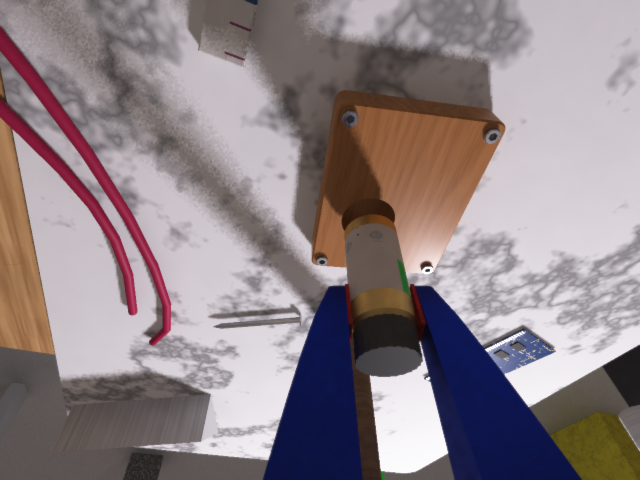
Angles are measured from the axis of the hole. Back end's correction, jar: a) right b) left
a
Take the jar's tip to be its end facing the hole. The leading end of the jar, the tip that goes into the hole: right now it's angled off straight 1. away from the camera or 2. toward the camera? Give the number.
2
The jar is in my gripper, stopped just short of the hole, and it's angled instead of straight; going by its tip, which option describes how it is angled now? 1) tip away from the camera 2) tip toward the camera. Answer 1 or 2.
2
